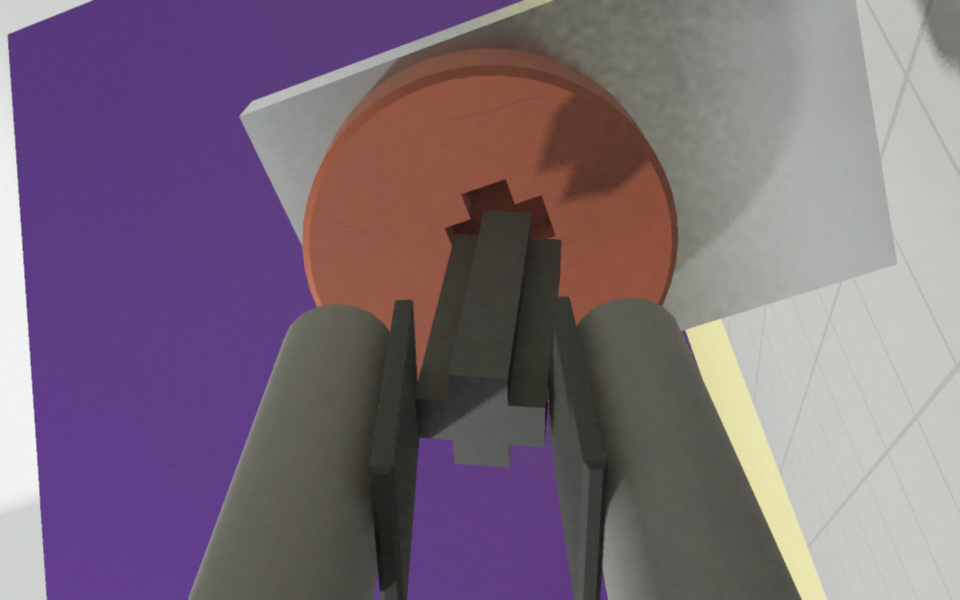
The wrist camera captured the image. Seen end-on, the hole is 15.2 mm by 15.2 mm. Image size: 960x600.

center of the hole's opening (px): [500, 232]
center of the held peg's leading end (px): [508, 255]
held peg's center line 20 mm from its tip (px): [491, 353]
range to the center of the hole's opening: 13.4 cm
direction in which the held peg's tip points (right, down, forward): [0.13, -0.64, 0.76]
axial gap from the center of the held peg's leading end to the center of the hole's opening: 9.2 mm
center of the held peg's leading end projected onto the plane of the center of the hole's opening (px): [505, 230]
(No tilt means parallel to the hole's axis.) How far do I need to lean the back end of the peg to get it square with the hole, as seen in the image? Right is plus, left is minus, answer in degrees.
9°
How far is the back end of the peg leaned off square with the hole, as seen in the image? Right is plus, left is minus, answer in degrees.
-9°
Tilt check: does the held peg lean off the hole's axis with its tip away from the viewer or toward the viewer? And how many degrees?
12° toward
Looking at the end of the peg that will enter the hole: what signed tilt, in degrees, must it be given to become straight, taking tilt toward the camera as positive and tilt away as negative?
-12°
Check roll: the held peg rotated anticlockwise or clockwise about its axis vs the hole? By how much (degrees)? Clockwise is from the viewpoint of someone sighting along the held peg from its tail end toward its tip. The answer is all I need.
19° clockwise
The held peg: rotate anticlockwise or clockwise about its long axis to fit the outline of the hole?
anticlockwise
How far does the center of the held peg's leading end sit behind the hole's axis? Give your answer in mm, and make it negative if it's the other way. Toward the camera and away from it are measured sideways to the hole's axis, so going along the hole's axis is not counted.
-0.2
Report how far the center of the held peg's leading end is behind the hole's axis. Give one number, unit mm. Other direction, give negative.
-0.2
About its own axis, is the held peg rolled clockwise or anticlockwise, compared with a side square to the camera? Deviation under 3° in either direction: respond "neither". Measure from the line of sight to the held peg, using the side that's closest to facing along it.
anticlockwise
